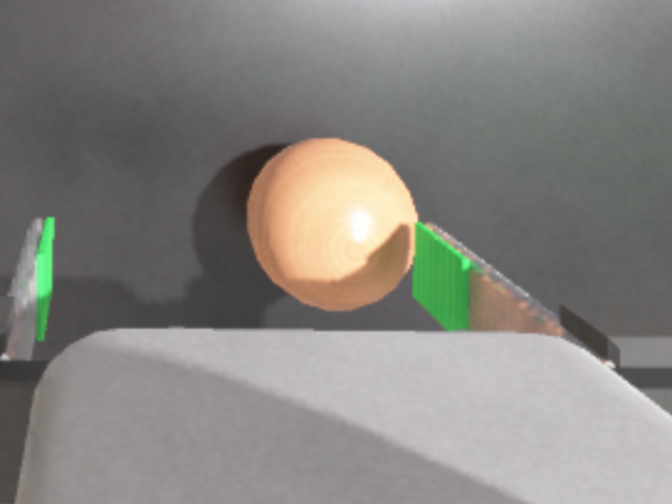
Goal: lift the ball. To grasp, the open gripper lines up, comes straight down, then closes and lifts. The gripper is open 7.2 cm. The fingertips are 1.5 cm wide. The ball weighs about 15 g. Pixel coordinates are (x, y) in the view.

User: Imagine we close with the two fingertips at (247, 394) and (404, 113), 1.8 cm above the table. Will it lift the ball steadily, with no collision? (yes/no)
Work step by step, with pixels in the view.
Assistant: Way in: clear.
The fingers overlap it by 1.9 cm from their tips.
Width at the pads: 3.6 cm
Once gripped, the pads press on it head-on.
Weight: about 15 g
Center of mass: (329, 221), 0.3 cm horizontally from the middle of where it's gripped
The pads can hold that.
Answer: yes
